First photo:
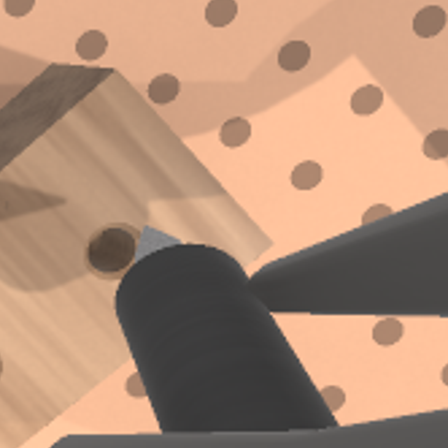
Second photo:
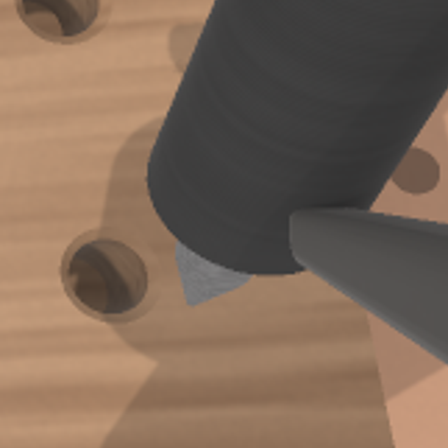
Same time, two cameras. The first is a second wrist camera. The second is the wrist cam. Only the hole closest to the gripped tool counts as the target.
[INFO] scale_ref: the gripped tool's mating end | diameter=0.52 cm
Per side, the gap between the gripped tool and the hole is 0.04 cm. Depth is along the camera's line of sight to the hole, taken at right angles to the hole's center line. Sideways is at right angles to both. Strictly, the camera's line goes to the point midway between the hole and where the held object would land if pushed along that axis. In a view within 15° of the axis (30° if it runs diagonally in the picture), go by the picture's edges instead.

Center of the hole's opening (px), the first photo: (114, 251)
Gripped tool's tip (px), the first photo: (146, 228)
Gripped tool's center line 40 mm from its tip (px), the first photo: (229, 396)
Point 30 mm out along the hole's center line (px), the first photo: (230, 303)
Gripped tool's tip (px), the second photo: (191, 301)
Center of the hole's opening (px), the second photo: (111, 275)
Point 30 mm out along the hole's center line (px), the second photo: (247, 217)
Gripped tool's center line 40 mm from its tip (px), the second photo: (337, 25)
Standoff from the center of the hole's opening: 8.0 mm
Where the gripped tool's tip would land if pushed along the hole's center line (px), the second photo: (158, 312)
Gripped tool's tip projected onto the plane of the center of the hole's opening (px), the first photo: (119, 218)

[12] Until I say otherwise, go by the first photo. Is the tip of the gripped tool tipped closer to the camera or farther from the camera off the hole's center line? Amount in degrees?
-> Farther, 4°

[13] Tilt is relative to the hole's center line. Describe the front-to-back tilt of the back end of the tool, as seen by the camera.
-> Leaning toward the camera

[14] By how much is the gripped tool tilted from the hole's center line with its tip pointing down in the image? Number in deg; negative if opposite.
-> -17

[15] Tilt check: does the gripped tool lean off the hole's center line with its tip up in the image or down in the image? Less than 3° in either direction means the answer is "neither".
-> Up
